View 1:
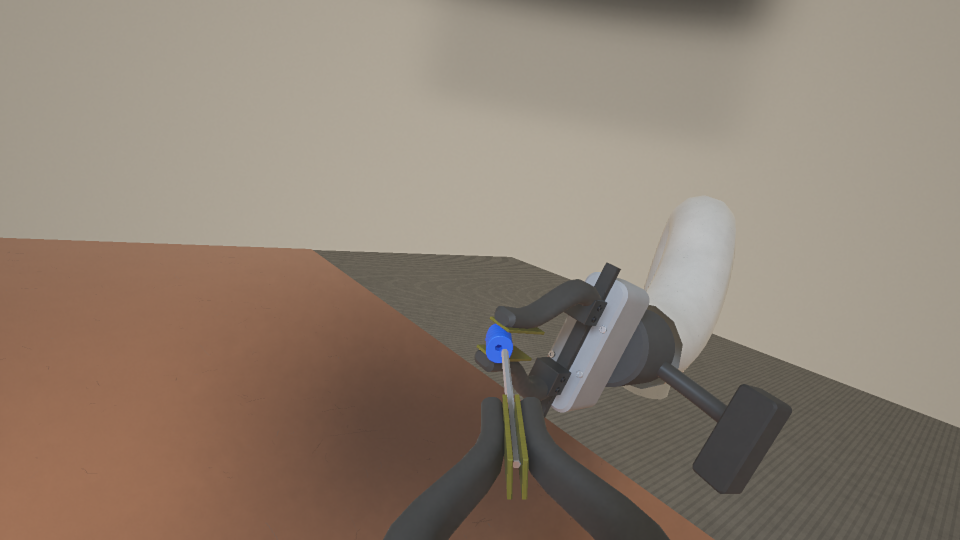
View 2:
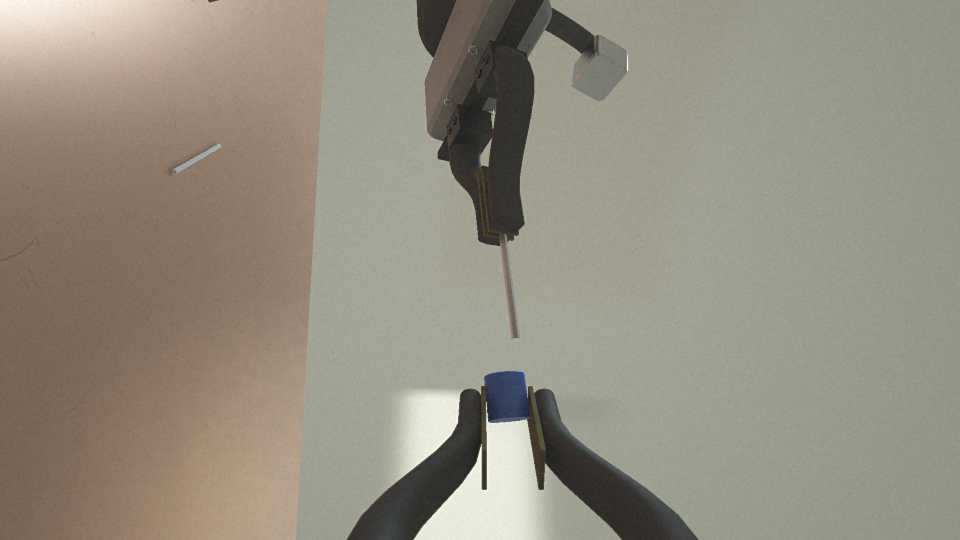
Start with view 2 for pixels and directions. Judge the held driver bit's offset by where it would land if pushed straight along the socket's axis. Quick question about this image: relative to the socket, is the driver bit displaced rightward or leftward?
It's displaced rightward.

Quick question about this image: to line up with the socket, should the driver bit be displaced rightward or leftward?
It should be displaced leftward.

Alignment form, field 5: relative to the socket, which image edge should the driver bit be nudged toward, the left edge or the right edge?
Left edge
